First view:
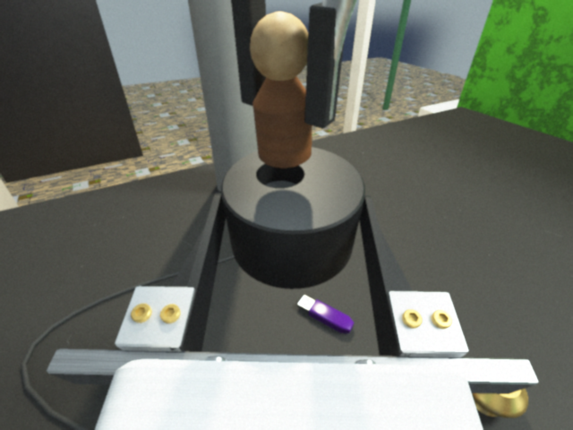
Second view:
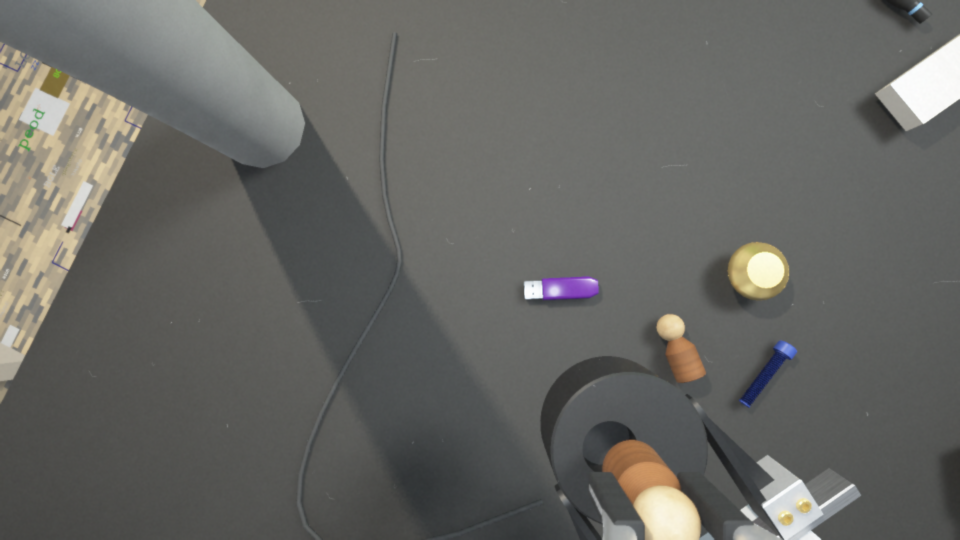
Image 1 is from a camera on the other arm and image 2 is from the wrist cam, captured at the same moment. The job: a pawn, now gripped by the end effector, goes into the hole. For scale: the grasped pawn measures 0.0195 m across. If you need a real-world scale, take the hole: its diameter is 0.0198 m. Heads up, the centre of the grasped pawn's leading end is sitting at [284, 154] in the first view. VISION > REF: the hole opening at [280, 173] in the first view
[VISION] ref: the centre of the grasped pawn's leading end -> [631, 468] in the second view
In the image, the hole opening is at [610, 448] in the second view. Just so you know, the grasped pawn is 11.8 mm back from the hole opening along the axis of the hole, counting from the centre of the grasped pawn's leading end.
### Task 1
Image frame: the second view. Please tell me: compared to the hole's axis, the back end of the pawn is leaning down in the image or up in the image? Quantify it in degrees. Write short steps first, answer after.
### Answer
Leading end at [631, 468]
30 mm back along its center line: [659, 512]
If it were straight, that would be at [663, 512]
The difference has a component of 0.6 px down in the image
At about 3.64 px/mm, that's 0.6 / 3.64 = 0.2 mm
Its back end leans asin(0.2 / 30) = 0° that way
Answer: 0°

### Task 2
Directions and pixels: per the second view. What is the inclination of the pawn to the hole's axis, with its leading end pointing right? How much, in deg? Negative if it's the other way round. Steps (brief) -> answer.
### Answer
Leading end at [631, 468]
30 mm back along its center line: [659, 512]
If it were straight, that would be at [663, 512]
The difference has a component of 4.0 px left
At about 3.64 px/mm, that's 4.0 / 3.64 = 1.1 mm
Its back end leans asin(1.1 / 30) = 2° that way, so its leading end points right
Answer: +2

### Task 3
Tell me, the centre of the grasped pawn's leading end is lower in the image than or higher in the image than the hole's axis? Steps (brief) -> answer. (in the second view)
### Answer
Leading end at [631, 468], hole at [610, 448]
Gap along the axis ≈ 11.8 mm
Pushed straight in, it lands at [622, 455]
Its miss has a component of 6.9 px down in the image
Scale that way ≈ 2.82 px/mm
Offset = 6.9 / 2.82 = 2.4 mm
Answer: Lower

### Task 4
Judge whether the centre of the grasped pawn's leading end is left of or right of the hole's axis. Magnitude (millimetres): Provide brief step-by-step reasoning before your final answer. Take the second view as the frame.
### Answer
Leading end at [631, 468], hole at [610, 448]
Gap along the axis ≈ 11.8 mm
Pushed straight in, it lands at [622, 455]
Its miss has a component of 11.8 px right
Scale that way ≈ 2.82 px/mm
Offset = 11.8 / 2.82 = 4.2 mm
Answer: 4.2 mm right

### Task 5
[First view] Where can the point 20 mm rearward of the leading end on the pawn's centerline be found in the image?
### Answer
[282, 99]

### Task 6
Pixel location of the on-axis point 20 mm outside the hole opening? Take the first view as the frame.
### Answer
[279, 127]

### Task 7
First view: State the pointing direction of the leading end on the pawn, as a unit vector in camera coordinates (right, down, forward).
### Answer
[0.03, 0.74, 0.67]

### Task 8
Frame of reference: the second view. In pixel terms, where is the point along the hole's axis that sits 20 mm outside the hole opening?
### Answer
[626, 471]

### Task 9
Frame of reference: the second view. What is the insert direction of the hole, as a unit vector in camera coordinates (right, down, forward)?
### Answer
[0.00, 0.00, 1.00]

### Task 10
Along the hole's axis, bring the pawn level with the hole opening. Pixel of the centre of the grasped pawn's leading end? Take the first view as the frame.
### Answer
[285, 180]

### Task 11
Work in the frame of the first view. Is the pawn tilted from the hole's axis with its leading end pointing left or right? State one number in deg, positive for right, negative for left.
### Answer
+2

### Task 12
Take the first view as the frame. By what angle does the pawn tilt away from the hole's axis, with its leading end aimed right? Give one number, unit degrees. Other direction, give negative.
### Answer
+2
